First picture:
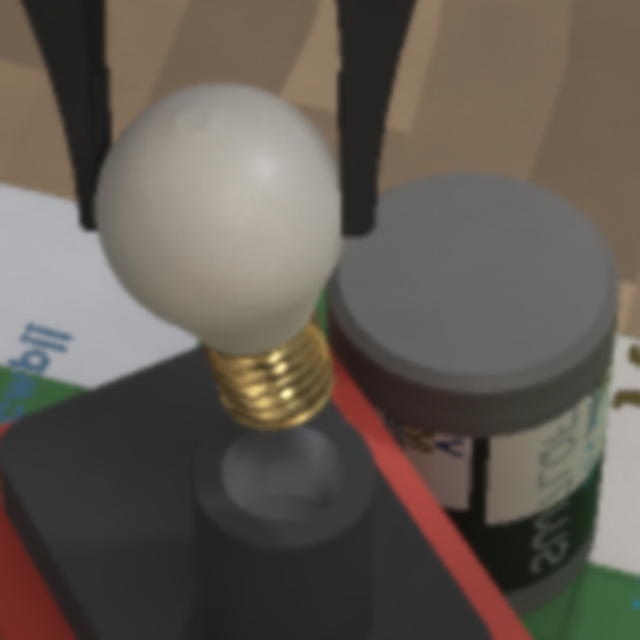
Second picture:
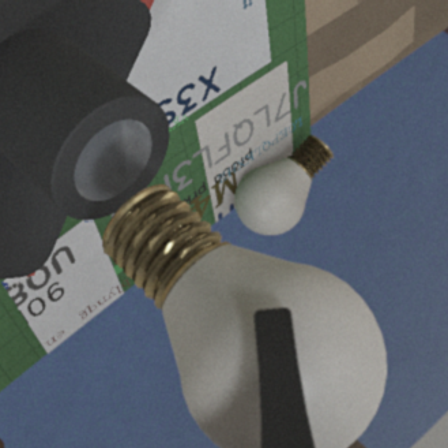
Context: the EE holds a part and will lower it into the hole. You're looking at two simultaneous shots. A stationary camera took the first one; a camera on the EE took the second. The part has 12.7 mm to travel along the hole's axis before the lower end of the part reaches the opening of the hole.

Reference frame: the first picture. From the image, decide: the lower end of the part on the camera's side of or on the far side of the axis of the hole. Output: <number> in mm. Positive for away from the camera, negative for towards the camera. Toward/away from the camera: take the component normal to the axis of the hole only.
5
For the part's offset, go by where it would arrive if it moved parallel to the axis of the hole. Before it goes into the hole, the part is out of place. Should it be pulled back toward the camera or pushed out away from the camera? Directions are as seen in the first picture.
Pulled back
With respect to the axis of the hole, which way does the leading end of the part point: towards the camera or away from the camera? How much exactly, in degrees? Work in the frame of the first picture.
towards, 2 degrees
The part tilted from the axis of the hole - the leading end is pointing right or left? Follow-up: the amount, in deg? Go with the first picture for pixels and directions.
right, 11 degrees
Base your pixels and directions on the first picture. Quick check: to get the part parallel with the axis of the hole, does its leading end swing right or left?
left
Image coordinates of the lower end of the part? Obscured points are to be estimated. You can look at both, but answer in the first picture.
(279, 388)
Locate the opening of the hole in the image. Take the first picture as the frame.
(282, 471)
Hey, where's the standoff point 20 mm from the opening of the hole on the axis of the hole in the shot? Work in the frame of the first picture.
(281, 384)
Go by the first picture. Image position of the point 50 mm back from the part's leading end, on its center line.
(200, 145)
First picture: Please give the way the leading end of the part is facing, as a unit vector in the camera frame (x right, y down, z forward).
[0.27, 0.71, 0.65]
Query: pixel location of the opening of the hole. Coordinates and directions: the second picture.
(114, 161)
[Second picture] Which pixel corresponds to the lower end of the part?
(136, 218)
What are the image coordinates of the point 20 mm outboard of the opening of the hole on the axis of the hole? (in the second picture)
(180, 218)
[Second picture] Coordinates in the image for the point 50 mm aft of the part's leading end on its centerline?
(335, 419)
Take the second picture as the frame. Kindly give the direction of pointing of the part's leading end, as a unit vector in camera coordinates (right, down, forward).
[-0.68, -0.71, 0.20]
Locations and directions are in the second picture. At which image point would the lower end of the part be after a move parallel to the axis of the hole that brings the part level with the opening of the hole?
(96, 182)
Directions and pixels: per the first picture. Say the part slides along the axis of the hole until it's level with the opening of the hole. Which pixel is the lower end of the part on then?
(280, 442)
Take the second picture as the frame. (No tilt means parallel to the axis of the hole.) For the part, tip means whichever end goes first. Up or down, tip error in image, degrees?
Up 2°
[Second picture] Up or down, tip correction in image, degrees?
Down 2°
